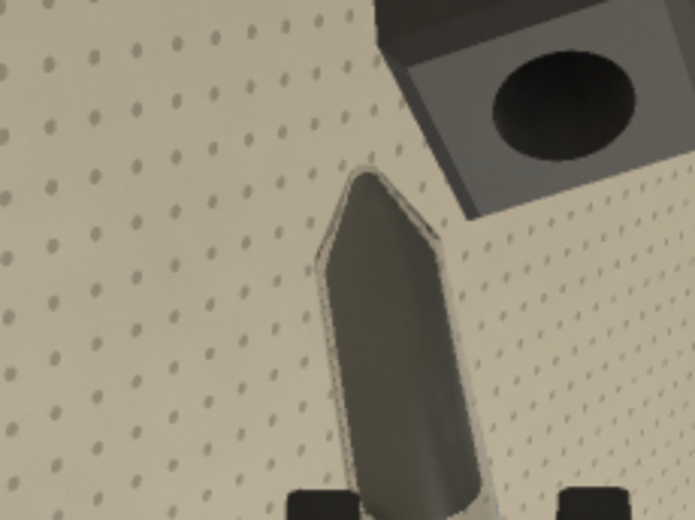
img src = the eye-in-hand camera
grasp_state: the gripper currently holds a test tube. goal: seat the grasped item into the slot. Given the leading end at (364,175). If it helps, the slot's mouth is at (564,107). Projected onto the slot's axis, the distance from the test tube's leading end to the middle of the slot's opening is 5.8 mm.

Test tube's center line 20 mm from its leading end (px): (397,358)
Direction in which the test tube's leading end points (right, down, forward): [-0.17, -0.81, 0.57]
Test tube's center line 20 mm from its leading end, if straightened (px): (376,353)
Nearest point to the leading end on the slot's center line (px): (572,153)
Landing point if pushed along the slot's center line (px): (361,128)
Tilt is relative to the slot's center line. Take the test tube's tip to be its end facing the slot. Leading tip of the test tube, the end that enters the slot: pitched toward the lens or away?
Toward the lens
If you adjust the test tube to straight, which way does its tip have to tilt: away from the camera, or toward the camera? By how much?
Away from the camera, 3 degrees
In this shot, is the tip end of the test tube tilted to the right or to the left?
It's tilted to the left.
